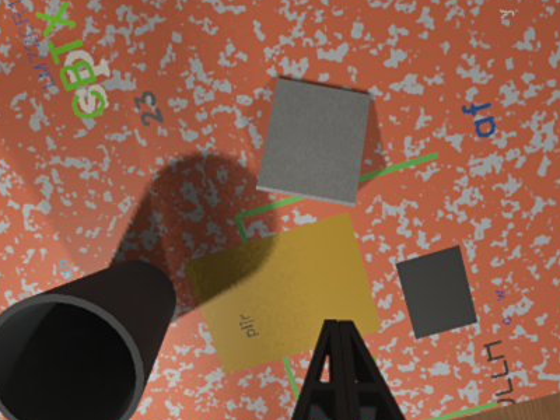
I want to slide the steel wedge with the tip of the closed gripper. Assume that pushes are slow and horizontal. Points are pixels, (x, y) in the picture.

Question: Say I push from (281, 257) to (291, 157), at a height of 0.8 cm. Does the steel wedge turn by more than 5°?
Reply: Yes
